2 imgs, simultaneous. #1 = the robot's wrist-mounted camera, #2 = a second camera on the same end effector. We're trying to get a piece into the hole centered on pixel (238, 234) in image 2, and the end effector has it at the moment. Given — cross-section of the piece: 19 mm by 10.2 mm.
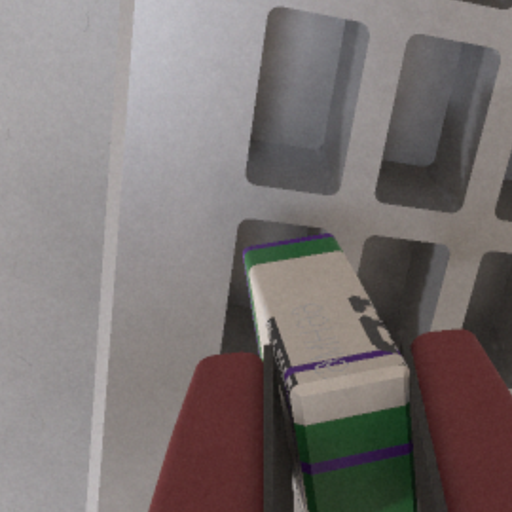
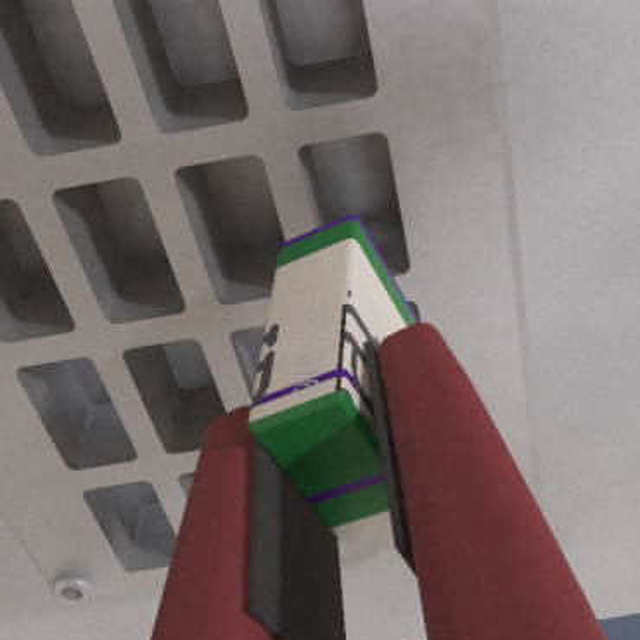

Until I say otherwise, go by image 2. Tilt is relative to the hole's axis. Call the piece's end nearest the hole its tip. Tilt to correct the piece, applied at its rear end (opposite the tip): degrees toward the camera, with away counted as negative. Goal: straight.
4°

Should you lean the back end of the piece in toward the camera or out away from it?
toward

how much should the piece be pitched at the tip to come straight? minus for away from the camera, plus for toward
-4°

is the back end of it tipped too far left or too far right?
left

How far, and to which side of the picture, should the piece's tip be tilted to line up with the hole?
3° to the left

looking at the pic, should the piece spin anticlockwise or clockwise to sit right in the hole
clockwise

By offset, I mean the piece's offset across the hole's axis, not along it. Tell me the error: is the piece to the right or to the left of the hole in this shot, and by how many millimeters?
To the right, 14.7 millimeters

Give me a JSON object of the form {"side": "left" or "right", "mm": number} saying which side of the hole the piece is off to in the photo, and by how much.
{"side": "right", "mm": 14.7}

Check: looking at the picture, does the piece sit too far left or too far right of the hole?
Too far right
